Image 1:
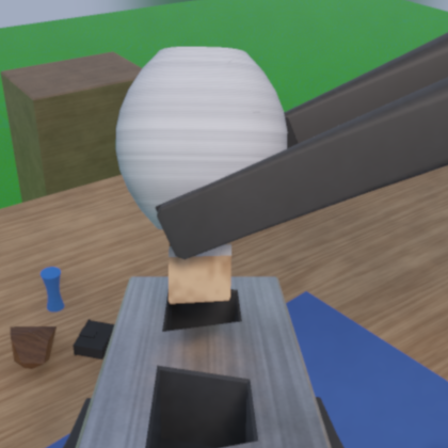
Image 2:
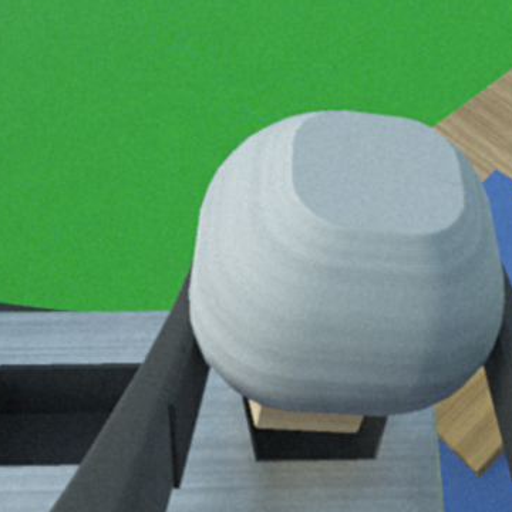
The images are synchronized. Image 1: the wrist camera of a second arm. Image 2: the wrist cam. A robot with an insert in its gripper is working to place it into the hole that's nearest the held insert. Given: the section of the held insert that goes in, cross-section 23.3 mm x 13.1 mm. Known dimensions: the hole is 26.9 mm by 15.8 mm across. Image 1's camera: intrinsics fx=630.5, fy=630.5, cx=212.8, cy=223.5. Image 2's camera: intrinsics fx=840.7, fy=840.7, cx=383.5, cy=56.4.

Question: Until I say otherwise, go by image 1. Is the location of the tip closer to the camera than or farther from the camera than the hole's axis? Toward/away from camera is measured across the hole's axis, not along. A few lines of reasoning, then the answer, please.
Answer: Image 1: tip at (198, 293), hole at (202, 304)
Image 2: tip at (306, 391), hole at (317, 408)
Let g be the gap along the axis, d the offset away from image 1's camera, and s the offset to the right in image 1
s ≈ -0.9 mm
In image 1 it looks 2.5 mm out along the axis: 0.92 g + 0.39 d = 2.5
In image 2 it looks -1.7 mm across the axis (right is positive): 1.0 d - 0.06 s = -1.7
Solving: g = 3.5 mm, d = -1.8 mm
So: closer
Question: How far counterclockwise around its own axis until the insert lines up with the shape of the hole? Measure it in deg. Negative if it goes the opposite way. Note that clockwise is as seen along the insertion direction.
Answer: -2
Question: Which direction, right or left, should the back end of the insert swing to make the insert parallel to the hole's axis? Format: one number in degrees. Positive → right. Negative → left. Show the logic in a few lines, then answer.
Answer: Tip at (198, 293)
50 mm back along its center line: (202, 67)
If it were straight, that would be at (198, 63)
The difference has a component of 3.6 px right
At about 4.75 px/mm, that's 3.6 / 4.75 = 0.8 mm
Its back end leans asin(0.8 / 50) = 1° that way, so its tip points left
So: -1
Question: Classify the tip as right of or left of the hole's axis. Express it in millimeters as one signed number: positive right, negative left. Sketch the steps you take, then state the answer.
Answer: Tip at (198, 293), hole at (202, 304)
Gap along the axis ≈ 3.5 mm
Pushed straight in, it lands at (198, 307)
Its miss has a component of 4.0 px left
Scale that way ≈ 4.4 px/mm
Offset = 4.0 / 4.4 = 0.9 mm
So: -0.9
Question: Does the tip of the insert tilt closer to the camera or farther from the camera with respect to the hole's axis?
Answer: closer
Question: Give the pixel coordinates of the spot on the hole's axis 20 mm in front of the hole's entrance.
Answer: (203, 220)
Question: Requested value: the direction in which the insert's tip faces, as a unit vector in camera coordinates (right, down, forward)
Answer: [-0.02, 1.00, 0.08]
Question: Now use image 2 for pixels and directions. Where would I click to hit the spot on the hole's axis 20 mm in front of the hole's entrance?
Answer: (314, 336)
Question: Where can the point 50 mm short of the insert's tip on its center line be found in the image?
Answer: (374, 181)
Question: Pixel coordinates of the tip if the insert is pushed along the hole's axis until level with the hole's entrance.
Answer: (307, 402)
